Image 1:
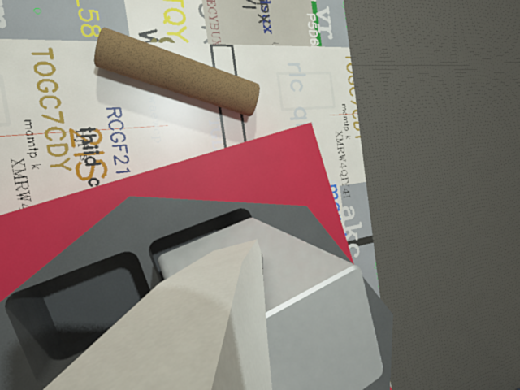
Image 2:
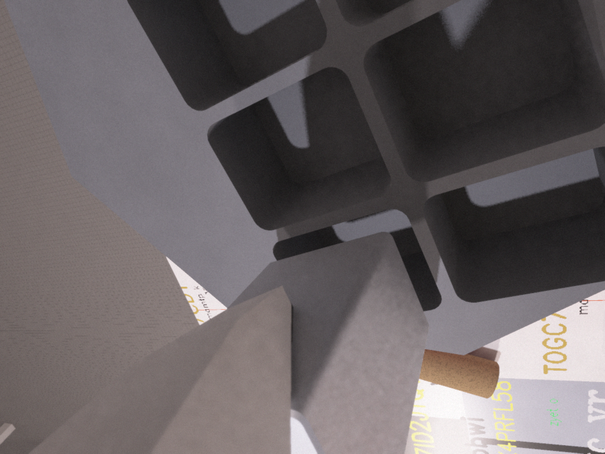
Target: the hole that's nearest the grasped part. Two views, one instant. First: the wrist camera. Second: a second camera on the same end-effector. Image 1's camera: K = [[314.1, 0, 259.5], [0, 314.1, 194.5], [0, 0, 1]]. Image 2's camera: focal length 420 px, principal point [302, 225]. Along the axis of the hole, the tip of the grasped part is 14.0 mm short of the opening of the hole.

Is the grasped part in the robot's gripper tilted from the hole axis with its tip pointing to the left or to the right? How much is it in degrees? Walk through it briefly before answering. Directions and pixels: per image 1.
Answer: Tip at [220, 271]
50 mm back along its center line: [260, 317]
If it were straight, that would be at [252, 301]
The difference has a component of 8.3 px to the right
At about 2.67 px/mm, that's 8.3 / 2.67 = 3.1 mm
Its tail end leans asin(3.1 / 50) = 4° that way, so its tip points to the left
Answer: 4 degrees left

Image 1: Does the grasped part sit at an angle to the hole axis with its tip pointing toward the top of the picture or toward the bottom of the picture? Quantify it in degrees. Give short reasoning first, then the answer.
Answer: Tip at [220, 271]
50 mm back along its center line: [260, 317]
If it were straight, that would be at [252, 301]
The difference has a component of 16.8 px toward the bottom of the picture
At about 2.82 px/mm, that's 16.8 / 2.82 = 6.0 mm
Its tail end leans asin(6.0 / 50) = 7° that way, so its tip points toward the top of the picture
Answer: 7 degrees up

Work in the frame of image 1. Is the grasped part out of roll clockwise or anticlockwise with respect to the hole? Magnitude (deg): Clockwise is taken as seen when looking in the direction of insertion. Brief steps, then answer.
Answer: Across its tip, its midline runs from [172, 293] to [263, 251]
Matched to the hole, that would run from [172, 292] to [263, 251]
So it's rolled about 1° anticlockwise
Answer: 1 degree anticlockwise
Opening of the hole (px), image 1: [213, 263]
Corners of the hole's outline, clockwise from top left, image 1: [145, 243], [247, 205], [272, 280], [176, 326]
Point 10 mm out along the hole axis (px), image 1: [217, 267]
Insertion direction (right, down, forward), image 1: [-0.35, 0.01, 0.94]
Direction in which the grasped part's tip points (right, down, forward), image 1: [-0.40, -0.11, 0.91]
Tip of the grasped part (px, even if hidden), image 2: [344, 294]
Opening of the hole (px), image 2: [353, 275]
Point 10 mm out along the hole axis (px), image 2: [348, 290]
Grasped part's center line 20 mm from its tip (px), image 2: [327, 326]
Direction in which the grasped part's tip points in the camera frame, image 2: [0.37, -0.38, 0.85]
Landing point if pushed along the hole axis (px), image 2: [352, 272]
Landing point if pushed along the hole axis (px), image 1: [214, 265]

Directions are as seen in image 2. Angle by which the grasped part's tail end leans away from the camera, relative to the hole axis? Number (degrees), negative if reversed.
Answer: -5

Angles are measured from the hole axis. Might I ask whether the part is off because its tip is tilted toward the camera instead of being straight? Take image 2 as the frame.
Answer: No
